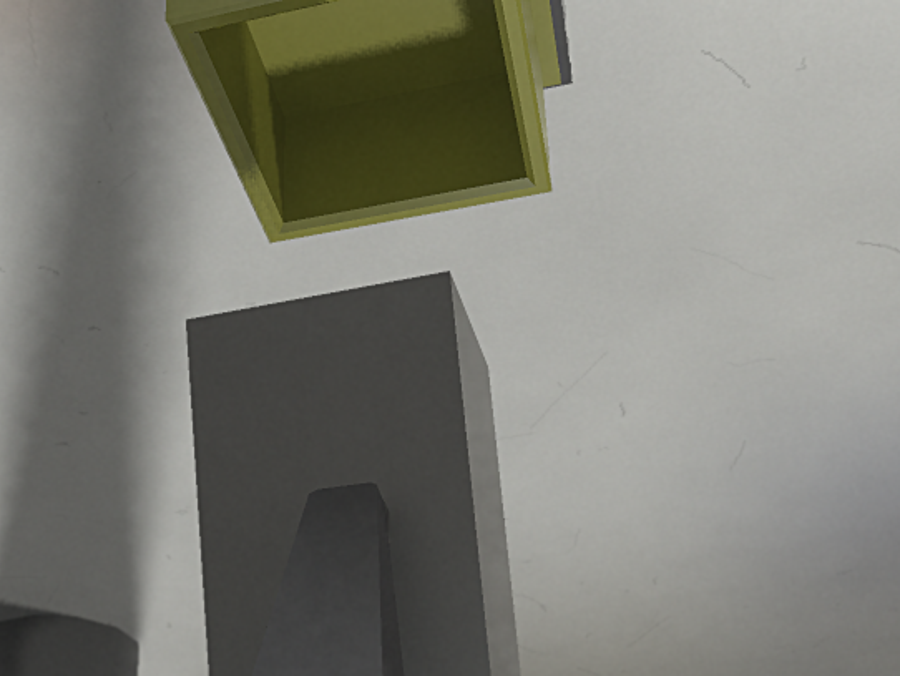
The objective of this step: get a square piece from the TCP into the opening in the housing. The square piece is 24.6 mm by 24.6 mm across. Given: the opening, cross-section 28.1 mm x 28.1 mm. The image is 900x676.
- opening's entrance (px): [373, 115]
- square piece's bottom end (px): [347, 344]
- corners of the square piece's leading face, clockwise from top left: [185, 319], [449, 270], [488, 366], [265, 404]
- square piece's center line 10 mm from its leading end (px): [355, 441]
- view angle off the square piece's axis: 68°
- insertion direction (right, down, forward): [-0.01, -0.92, 0.40]
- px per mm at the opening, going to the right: 9.7
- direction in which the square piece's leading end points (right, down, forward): [-0.08, -0.98, 0.17]

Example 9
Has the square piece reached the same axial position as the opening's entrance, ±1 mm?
no
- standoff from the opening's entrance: 25.3 mm
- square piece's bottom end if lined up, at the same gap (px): [378, 317]
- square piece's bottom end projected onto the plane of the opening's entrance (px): [345, 146]

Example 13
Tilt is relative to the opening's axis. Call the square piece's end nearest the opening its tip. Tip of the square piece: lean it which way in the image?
Right

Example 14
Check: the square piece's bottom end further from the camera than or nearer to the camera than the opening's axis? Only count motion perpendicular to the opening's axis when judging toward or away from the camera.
further

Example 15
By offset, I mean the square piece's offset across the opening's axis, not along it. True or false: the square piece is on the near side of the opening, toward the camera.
False

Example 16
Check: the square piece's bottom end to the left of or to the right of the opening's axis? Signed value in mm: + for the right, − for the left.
-3.1

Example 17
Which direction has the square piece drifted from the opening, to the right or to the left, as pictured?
It has drifted to the left.

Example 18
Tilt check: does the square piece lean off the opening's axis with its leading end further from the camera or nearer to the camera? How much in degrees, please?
nearer, 13°

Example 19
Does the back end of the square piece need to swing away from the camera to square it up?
No
